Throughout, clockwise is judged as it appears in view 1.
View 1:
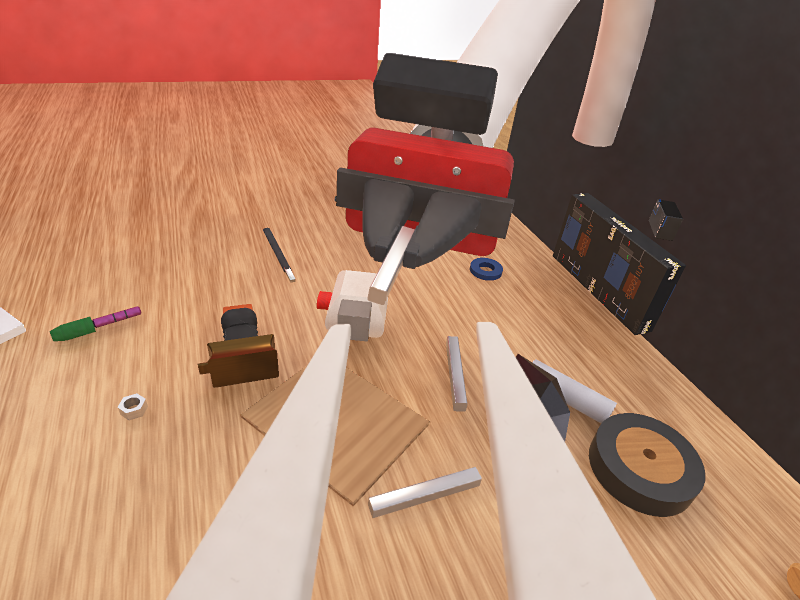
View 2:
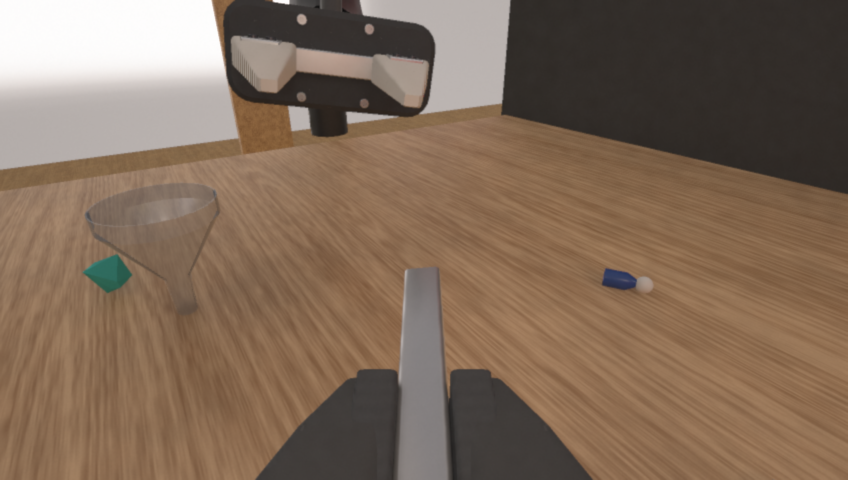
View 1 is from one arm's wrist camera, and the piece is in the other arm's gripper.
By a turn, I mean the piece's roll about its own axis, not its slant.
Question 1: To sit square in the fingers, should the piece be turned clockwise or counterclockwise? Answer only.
Counterclockwise
